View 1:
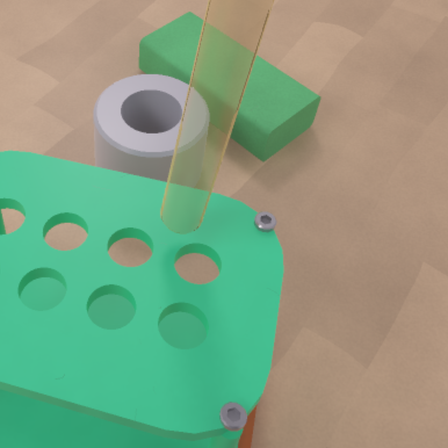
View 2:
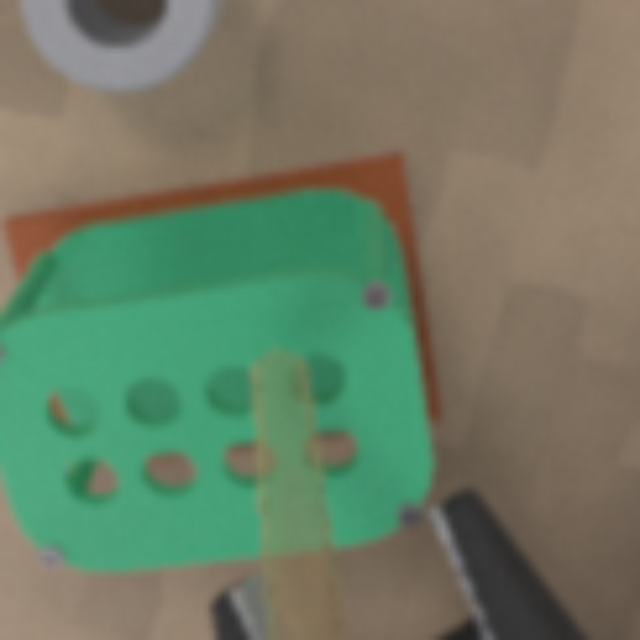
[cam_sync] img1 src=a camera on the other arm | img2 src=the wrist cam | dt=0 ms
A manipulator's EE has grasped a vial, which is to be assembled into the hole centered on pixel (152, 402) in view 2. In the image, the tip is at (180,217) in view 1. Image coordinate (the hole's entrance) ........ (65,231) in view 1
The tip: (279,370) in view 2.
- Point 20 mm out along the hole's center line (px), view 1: (60,174)
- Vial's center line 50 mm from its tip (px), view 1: (227,47)
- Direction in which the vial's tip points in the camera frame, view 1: [-0.06, 0.61, 0.79]
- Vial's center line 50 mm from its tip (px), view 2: (297,541)
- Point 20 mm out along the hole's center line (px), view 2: (135,457)
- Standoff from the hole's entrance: 6.8 mm
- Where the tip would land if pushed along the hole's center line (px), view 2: (281,354)
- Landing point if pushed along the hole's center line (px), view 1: (178,234)

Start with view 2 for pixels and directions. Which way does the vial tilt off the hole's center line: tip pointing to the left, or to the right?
Left

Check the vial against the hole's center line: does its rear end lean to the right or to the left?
Right

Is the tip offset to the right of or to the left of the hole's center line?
Right

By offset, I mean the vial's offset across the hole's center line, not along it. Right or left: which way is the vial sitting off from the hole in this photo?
right

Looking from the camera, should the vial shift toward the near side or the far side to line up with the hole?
Far side

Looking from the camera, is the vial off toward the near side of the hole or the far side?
Near side

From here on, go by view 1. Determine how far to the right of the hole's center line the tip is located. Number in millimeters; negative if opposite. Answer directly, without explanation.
25.3

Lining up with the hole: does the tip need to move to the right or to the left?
Left
